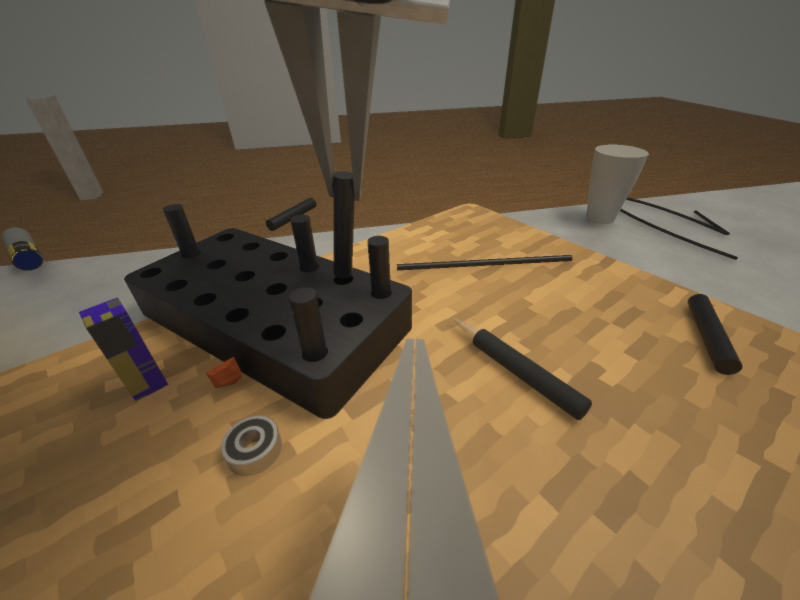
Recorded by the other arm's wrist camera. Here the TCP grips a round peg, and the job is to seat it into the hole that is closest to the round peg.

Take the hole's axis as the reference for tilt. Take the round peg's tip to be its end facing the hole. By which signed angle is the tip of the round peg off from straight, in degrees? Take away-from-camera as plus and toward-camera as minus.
+2.0°
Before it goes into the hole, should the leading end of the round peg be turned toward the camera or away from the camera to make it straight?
toward
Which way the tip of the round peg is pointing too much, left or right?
It points too much to the left.
